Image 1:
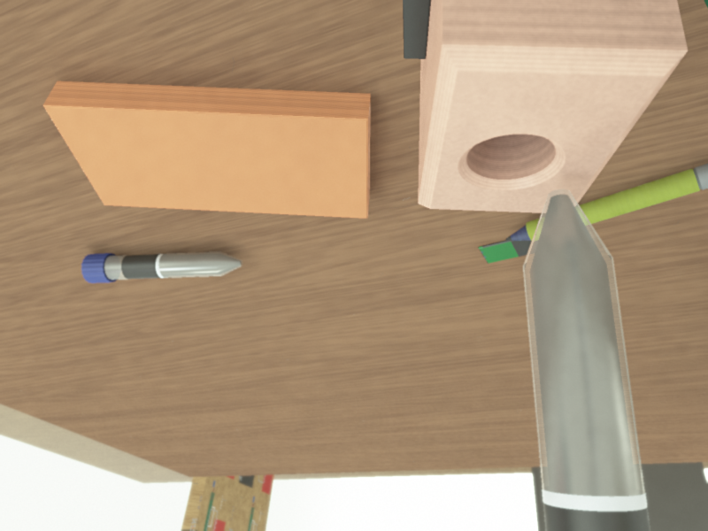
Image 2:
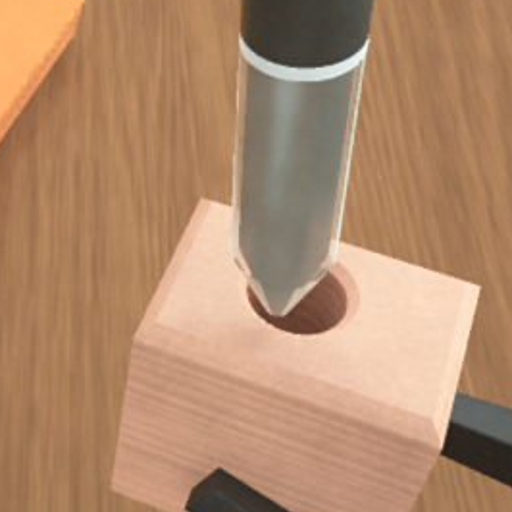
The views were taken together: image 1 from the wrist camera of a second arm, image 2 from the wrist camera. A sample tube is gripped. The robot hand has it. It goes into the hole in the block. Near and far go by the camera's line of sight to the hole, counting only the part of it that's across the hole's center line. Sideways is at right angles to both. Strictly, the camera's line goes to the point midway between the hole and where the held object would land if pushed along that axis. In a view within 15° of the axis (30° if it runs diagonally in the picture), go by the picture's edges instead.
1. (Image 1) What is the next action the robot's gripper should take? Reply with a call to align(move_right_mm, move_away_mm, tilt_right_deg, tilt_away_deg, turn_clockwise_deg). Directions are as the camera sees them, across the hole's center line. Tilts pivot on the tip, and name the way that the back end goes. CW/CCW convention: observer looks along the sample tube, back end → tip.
align(-7.4, -4.0, -1, -7, 0)
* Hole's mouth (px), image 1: [510, 164]
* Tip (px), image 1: [559, 193]
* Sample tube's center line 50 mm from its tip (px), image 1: [595, 517]
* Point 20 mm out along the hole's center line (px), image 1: [516, 275]
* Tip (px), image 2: [277, 306]
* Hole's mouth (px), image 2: [298, 289]
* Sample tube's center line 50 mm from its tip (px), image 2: [305, 13]
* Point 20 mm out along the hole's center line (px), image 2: [328, 190]
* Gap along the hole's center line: 4 mm
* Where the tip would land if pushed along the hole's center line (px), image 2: [272, 325]
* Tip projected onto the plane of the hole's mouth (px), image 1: [557, 171]
